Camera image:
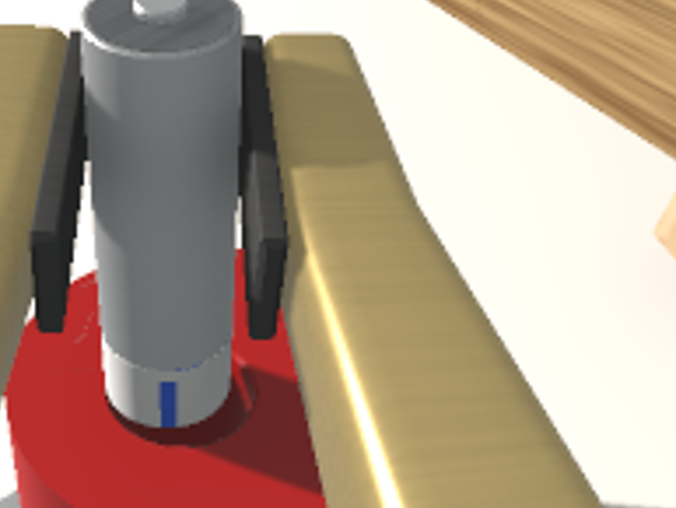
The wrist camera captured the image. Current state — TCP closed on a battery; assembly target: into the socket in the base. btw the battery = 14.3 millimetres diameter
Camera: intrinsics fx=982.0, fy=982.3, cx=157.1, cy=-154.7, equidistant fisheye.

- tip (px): (167, 382)
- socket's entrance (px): (181, 389)
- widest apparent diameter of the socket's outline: 144 px
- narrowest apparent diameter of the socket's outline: 105 px
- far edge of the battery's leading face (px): (169, 338)
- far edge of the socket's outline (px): (183, 339)
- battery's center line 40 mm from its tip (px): (162, 106)
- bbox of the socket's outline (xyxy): [110, 339, 253, 444]
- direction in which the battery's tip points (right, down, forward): [0.02, 0.94, 0.33]
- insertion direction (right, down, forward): [-0.01, 0.95, 0.32]
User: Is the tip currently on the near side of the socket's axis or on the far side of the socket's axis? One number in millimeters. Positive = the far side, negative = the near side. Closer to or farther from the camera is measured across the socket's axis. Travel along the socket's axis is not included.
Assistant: 0.7
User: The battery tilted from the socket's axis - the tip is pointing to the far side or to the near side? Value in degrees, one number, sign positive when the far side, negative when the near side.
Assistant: 0.9
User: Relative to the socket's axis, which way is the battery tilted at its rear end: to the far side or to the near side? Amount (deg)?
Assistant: near side, 0.9°
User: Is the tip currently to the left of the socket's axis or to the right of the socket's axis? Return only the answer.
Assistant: left
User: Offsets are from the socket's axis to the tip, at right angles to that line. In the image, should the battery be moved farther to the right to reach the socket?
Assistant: Yes
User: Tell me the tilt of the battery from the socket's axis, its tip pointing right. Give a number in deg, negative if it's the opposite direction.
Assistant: 1.7
